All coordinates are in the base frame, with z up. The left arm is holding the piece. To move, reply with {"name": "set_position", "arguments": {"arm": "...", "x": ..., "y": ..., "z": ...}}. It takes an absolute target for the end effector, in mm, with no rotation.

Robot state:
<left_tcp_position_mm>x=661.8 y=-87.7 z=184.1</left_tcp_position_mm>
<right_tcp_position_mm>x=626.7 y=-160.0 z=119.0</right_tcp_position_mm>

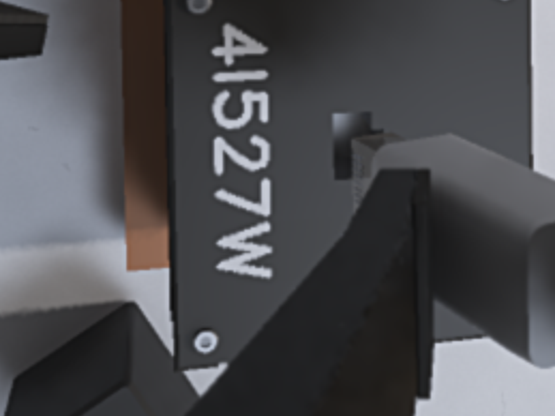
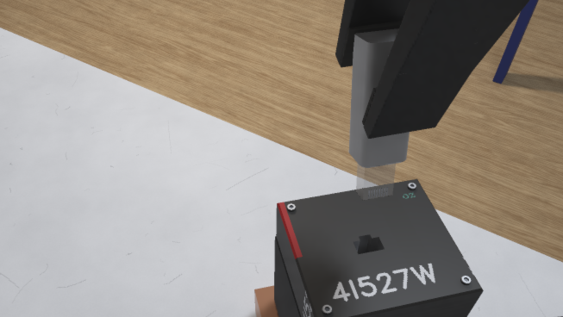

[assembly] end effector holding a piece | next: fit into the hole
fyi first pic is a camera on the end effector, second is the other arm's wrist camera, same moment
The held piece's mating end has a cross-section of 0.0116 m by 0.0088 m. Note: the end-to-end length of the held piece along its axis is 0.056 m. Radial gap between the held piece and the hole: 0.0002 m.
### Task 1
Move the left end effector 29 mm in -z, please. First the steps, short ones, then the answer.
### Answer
Now at x=661.8 y=-87.7 z=184.1
Move by x=0.0 y=0.0 z=-29.0
x: 661.8 + 0.0 = 661.8
y: -87.7 + 0.0 = -87.7
z: 184.1 - 29.0 = 155.1
Final answer: {"name": "set_position", "arguments": {"arm": "left", "x": 661.8, "y": -87.7, "z": 155.1}}
